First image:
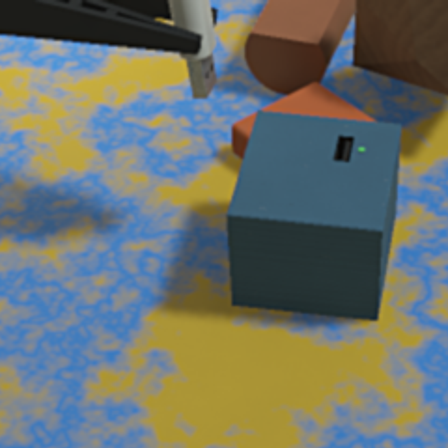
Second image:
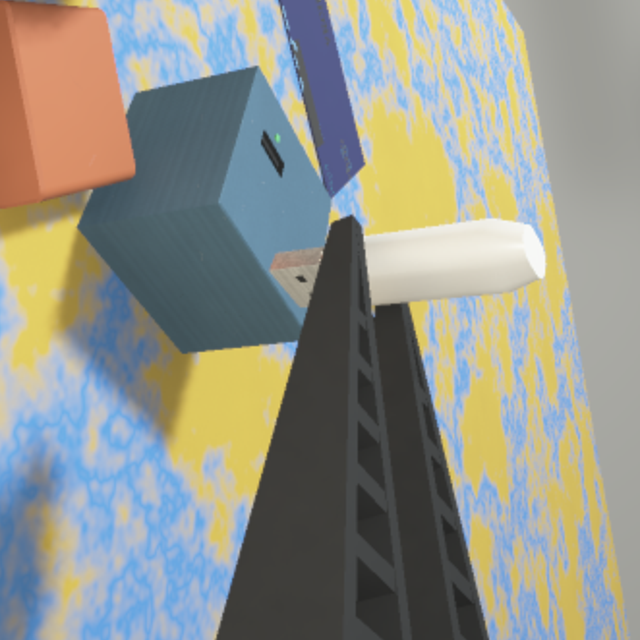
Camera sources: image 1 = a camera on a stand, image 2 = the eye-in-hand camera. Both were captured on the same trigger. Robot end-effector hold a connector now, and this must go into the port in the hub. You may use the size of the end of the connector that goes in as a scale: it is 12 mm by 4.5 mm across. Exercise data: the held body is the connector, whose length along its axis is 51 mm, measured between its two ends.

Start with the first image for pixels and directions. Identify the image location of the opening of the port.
x=343, y=148
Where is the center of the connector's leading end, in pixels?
x=205, y=90
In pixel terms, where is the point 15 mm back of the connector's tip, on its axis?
x=196, y=40
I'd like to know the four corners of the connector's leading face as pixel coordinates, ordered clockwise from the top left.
x=202, y=81, x=217, y=81, x=207, y=99, x=192, y=99
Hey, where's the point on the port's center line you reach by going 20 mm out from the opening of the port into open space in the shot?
x=345, y=91
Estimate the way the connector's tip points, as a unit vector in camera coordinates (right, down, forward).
[0.09, 0.77, 0.63]
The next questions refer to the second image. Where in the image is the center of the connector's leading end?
x=287, y=280
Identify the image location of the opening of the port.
x=272, y=154
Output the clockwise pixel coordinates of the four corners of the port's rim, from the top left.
x=264, y=128, x=284, y=164, x=281, y=179, x=260, y=143
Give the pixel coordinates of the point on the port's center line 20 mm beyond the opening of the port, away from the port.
x=351, y=139
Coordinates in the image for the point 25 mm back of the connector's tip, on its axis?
x=399, y=267
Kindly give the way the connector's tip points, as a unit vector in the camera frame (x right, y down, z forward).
[-0.84, 0.20, 0.50]
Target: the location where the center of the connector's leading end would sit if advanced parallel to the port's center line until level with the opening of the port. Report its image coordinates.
x=229, y=288
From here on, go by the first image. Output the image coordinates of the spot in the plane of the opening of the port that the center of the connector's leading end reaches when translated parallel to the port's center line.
x=207, y=126
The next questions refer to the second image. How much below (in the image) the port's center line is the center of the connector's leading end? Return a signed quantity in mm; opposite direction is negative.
27.2
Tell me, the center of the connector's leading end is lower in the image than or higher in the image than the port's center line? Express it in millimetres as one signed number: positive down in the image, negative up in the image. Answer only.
27.2
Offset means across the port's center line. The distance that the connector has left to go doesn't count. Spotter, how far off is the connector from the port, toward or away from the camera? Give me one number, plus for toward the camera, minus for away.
+31.8 mm
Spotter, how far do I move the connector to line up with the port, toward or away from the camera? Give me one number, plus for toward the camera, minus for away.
-31.8 mm
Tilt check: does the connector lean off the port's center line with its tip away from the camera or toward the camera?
Away
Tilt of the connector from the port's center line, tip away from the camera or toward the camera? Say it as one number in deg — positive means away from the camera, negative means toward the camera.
12
